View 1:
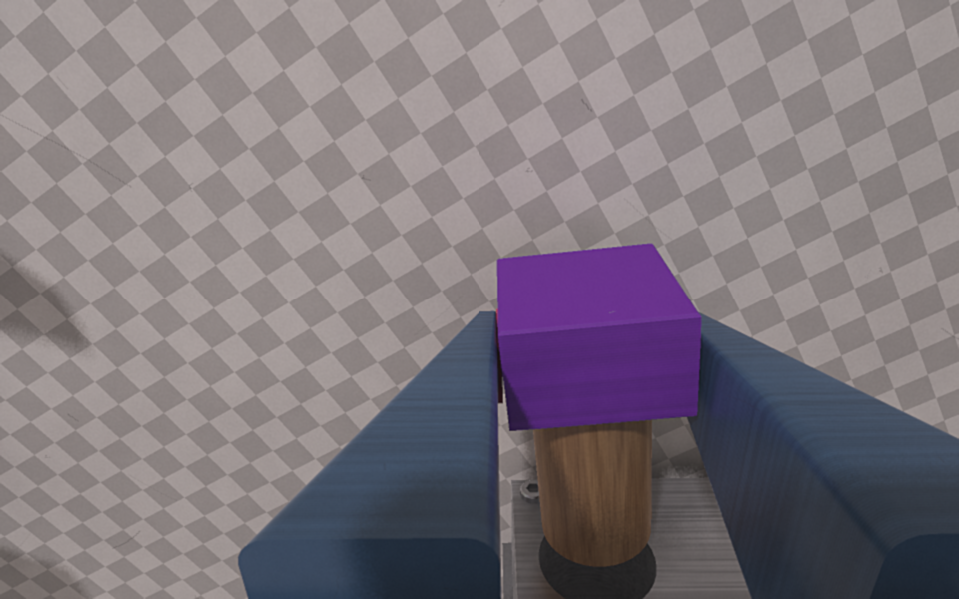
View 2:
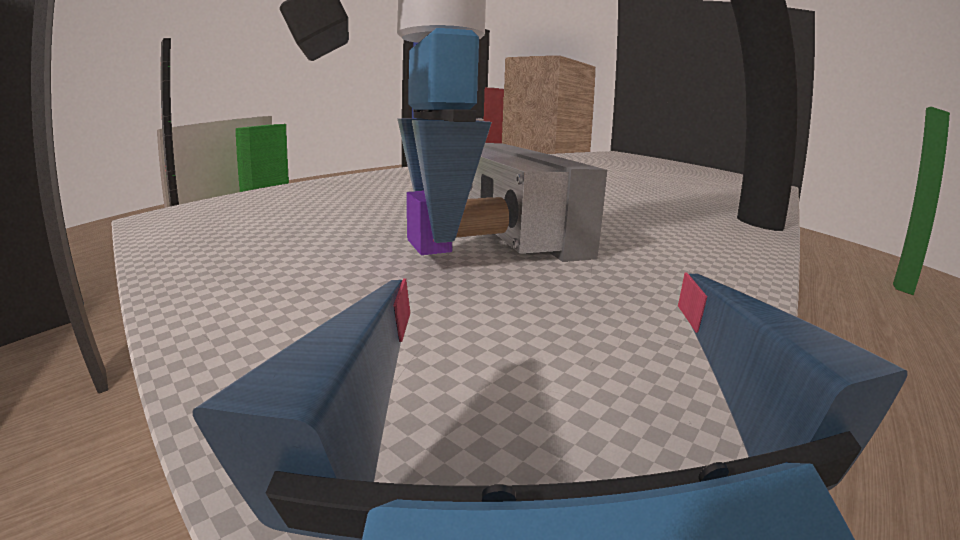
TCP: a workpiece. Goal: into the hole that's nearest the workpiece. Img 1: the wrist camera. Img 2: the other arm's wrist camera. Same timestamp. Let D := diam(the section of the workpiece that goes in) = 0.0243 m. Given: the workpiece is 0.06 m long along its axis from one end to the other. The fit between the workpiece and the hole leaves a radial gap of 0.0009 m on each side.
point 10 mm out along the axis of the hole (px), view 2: [496, 209]
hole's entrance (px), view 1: [597, 558]
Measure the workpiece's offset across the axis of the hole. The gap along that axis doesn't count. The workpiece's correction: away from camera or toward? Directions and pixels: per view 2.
Toward the camera.
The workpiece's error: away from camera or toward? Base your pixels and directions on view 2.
Away from the camera.
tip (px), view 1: [596, 522]
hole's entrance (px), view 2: [510, 208]
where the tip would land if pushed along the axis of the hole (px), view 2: [510, 214]
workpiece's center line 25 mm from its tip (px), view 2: [466, 217]
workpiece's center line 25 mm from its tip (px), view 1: [592, 434]
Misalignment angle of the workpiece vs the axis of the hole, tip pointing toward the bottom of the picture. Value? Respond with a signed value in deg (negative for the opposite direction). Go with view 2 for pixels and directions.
-1.6
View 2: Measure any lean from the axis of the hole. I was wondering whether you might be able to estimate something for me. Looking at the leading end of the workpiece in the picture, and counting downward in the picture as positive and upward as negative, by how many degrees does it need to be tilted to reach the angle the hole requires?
+1.6°
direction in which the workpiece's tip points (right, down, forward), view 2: [0.92, -0.12, 0.38]
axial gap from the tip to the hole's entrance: 7 mm
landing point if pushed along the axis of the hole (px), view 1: [594, 543]
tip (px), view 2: [500, 215]
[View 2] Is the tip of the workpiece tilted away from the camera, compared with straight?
Yes
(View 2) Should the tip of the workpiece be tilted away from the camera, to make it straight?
No
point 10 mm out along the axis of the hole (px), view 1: [599, 526]
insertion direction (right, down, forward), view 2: [0.95, -0.08, 0.31]
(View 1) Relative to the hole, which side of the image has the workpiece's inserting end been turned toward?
Right
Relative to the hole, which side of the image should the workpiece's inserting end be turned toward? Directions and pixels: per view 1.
Left
